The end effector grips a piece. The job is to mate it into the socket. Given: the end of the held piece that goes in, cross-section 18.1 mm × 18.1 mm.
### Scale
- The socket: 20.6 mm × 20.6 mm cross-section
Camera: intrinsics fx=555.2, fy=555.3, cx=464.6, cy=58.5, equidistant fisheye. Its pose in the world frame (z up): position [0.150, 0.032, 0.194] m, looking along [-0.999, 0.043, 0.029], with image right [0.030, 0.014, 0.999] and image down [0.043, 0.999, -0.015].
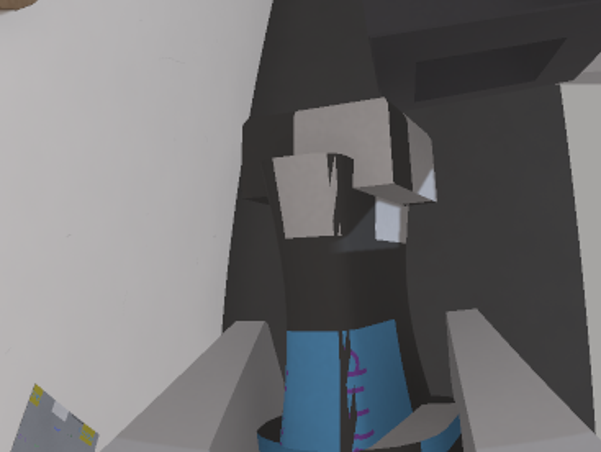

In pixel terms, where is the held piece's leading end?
[342, 127]
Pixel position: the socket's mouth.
[483, 72]
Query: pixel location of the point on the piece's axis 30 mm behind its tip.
[360, 371]
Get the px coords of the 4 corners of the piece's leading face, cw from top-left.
[247, 118], [384, 97], [426, 133], [311, 149]
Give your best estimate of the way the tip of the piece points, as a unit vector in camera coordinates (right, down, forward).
[-0.10, -0.92, 0.37]
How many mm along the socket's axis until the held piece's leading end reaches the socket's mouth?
6.6 mm
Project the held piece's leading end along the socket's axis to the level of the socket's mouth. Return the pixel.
[335, 77]
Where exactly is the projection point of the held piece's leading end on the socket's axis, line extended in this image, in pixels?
[493, 115]
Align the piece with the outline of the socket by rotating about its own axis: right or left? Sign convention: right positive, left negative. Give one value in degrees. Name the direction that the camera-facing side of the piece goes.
16
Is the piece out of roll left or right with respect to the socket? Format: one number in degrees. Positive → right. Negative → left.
-16
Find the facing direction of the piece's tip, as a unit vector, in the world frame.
[-0.41, -0.91, -0.08]
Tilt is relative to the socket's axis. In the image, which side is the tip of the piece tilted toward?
Right
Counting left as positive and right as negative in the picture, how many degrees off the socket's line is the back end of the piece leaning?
6°
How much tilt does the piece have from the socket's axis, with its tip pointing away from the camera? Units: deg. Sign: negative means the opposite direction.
4
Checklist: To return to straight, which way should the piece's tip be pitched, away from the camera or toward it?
The tip should be pitched 4° toward the camera.
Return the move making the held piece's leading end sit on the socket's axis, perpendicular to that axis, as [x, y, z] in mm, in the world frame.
[-11.8, 0.5, 19.7]
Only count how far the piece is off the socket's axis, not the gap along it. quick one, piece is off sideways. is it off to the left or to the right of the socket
to the left
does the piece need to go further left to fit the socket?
no
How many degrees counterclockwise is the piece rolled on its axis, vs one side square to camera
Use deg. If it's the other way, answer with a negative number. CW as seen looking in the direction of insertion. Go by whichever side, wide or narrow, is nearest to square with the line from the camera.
23
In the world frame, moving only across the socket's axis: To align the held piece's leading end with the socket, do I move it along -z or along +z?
+z
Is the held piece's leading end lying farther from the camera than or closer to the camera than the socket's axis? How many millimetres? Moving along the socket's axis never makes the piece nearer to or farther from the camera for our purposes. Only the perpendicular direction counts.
closer, 11.0 mm
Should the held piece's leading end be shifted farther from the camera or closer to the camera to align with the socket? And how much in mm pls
farther, 11.0 mm
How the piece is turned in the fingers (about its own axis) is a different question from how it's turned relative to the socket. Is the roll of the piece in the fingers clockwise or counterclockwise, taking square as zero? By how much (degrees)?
counterclockwise, 16°
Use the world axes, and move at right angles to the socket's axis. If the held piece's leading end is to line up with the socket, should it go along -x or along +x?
-x
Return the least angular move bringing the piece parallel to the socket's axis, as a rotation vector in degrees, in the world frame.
[5, -3, 4]
